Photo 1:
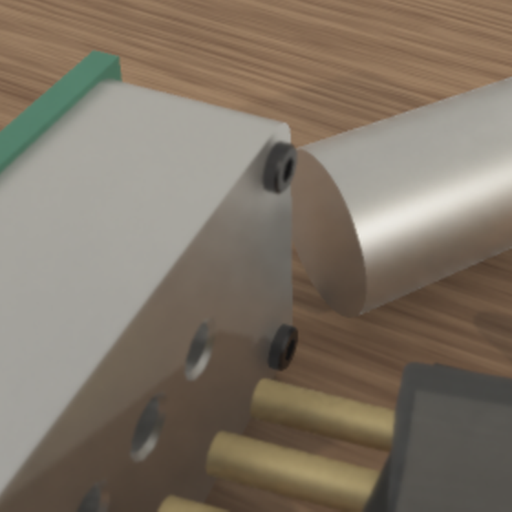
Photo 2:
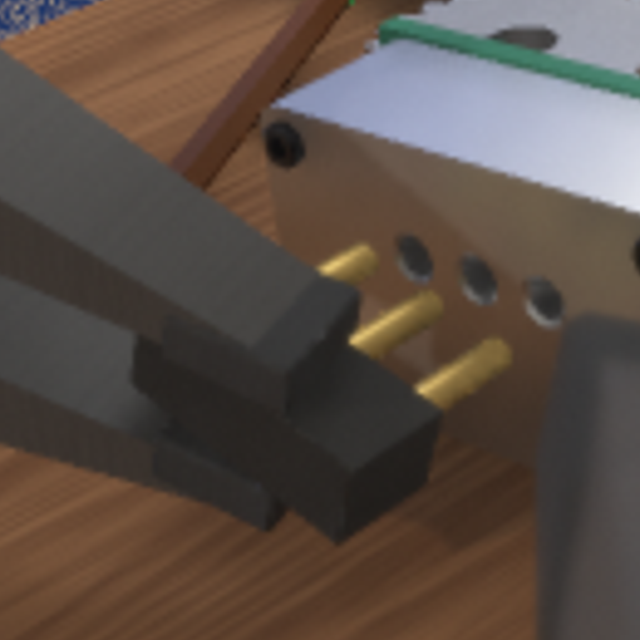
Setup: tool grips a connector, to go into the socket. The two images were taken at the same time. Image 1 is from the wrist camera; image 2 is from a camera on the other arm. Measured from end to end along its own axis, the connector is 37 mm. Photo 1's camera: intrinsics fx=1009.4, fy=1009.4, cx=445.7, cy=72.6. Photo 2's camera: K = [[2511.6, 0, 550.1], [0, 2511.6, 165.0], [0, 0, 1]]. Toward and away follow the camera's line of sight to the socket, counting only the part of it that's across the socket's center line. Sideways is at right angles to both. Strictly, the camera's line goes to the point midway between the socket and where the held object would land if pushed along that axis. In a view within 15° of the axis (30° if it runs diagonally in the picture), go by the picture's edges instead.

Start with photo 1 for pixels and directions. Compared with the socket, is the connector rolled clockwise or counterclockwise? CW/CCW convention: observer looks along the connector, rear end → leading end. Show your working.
Across its leading end, its midline runs from (214,470) to (217,436)
Matched to the socket, that would run from (217,465) to (214,440)
So it's rolled about 20° clockwise
Answer: Clockwise
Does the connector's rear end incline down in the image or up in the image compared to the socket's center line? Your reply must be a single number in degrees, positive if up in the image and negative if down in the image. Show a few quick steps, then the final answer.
Leading end at (215,453)
10 mm back along its center line: (300,475)
If it were straight, that would be at (298,480)
The difference has a component of 5.1 px up in the image
At about 9.95 px/mm, that's 5.1 / 9.95 = 0.5 mm
Its rear end leans asin(0.5 / 10) = 3° that way, so its leading end points down in the image
Answer: +3
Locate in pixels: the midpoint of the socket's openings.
(149,426)
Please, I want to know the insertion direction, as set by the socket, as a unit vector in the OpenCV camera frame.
[-0.95, -0.22, 0.20]
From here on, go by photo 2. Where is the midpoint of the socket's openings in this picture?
(476,279)
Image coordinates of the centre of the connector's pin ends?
(430,305)
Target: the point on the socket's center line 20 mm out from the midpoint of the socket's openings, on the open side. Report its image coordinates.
(373,343)
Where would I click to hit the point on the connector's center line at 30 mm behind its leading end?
(274,402)
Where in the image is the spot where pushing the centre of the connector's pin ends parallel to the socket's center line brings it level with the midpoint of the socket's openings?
(473,278)
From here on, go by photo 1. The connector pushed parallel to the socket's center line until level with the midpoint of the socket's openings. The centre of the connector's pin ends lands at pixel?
(147,430)
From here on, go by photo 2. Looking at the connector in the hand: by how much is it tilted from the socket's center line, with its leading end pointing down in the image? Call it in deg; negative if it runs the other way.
0
